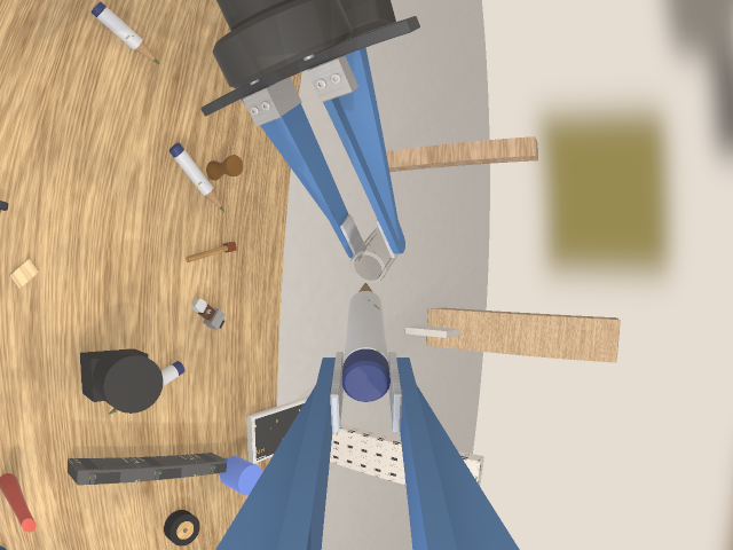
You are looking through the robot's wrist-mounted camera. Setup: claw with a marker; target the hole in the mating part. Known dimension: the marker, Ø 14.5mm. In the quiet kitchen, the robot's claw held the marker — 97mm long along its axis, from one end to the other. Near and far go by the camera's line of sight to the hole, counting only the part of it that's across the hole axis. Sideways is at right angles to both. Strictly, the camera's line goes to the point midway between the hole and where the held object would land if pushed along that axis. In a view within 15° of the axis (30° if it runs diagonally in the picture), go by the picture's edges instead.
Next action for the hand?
Tilt the marker's back end 9.5° left and 27.8° away from the camera, pivoting on its leading end. Shift the marker 4.2 mm left and 6.8 mm away from the camera. Then slide it straight in.

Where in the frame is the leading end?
(365, 284)

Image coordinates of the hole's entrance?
(367, 267)

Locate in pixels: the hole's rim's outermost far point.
(361, 277)

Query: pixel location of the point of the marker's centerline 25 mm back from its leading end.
(365, 300)

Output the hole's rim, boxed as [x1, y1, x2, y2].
[353, 254, 381, 280]

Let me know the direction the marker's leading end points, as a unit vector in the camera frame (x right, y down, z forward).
[-0.01, -0.28, 0.96]

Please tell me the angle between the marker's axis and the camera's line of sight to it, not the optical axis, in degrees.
17.6

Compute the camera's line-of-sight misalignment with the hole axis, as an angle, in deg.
40.2

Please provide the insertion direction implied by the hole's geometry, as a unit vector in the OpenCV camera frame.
[0.38, -0.54, 0.75]

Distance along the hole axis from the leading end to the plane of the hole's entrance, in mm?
19.6 mm

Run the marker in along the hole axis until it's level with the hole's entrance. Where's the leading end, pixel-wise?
(379, 264)
